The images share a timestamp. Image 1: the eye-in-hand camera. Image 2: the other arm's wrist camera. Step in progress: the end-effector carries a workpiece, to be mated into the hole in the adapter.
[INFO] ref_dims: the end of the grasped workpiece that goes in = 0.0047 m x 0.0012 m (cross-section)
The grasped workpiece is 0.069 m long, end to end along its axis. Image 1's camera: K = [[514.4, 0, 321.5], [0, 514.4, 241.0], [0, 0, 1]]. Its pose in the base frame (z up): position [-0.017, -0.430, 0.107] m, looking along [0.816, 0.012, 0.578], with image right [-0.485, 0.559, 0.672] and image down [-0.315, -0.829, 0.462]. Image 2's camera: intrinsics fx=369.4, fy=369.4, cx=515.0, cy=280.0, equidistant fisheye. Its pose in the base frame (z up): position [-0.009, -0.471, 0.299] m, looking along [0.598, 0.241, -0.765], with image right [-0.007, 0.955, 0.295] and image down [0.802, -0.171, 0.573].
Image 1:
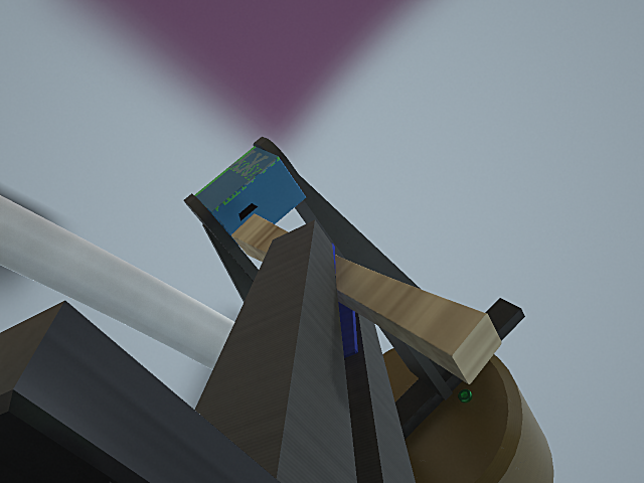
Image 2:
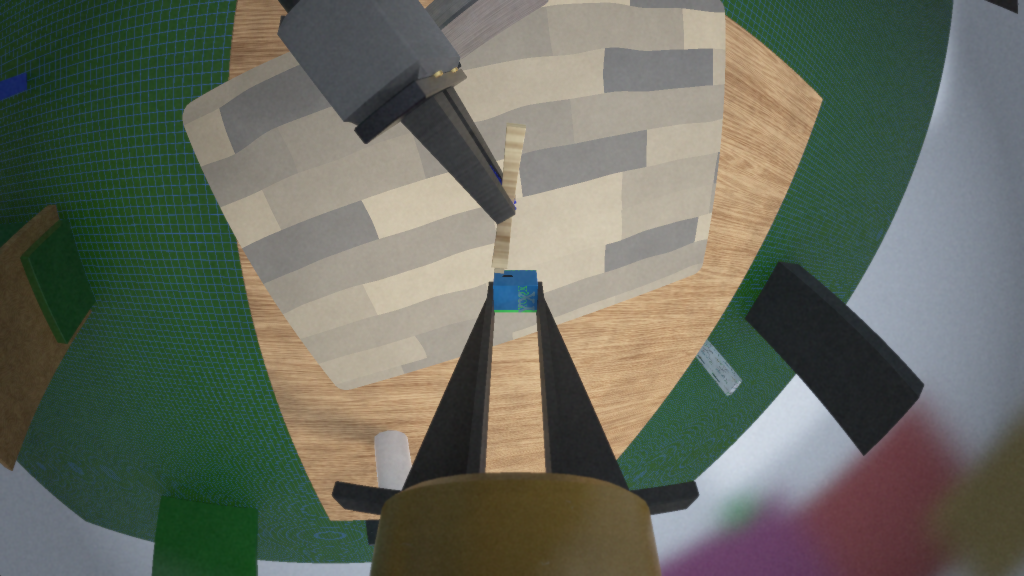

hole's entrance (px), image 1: (247, 211)
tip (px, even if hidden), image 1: (242, 229)
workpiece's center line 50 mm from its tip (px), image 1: (381, 300)
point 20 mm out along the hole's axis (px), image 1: (281, 236)
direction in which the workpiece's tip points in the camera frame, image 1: [-0.56, -0.24, 0.79]
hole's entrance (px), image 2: (507, 276)
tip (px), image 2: (498, 272)
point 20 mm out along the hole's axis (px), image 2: (507, 239)
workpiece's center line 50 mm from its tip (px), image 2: (510, 170)
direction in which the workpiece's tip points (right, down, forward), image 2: [-0.12, 0.80, 0.59]
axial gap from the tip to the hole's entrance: 3.1 mm
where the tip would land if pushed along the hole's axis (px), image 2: (499, 277)
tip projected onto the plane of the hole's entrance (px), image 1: (237, 226)
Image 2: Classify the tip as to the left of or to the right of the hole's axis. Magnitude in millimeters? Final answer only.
left, 4.1 mm
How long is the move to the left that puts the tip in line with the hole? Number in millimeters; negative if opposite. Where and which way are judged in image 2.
-4.1
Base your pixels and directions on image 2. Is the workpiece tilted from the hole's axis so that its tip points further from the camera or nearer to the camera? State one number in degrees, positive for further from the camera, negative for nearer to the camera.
+1
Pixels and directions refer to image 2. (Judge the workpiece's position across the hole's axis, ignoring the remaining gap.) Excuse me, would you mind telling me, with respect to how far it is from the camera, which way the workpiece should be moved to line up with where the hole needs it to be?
Farther from the camera
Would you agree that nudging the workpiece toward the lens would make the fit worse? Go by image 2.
Yes
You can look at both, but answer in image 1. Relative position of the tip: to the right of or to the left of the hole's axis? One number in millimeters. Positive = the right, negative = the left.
-2.6
